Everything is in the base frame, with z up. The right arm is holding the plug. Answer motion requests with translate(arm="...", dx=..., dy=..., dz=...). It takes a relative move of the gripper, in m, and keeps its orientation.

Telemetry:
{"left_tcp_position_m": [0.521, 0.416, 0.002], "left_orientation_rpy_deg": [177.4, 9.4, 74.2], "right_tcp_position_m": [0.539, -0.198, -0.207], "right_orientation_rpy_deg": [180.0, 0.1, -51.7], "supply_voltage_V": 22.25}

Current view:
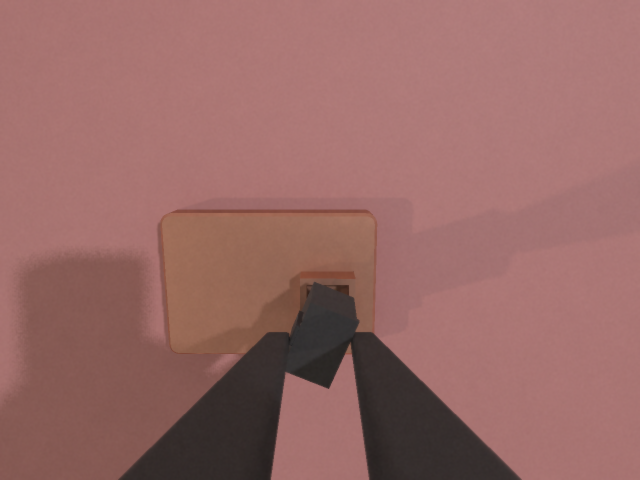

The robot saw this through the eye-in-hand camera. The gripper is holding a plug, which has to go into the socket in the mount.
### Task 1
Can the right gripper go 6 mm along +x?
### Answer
translate(arm="right", dx=0.006, dy=0.000, dz=0.000)
